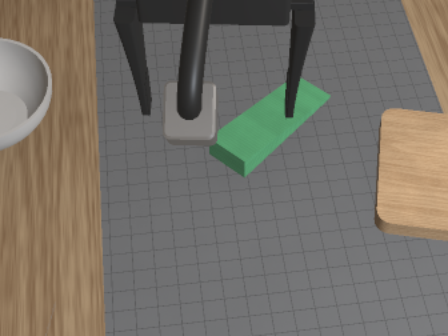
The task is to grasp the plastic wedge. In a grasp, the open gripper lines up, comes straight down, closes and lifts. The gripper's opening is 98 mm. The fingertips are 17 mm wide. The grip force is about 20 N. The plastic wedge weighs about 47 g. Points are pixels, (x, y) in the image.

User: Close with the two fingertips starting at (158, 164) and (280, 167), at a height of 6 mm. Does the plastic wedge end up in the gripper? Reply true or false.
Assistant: false
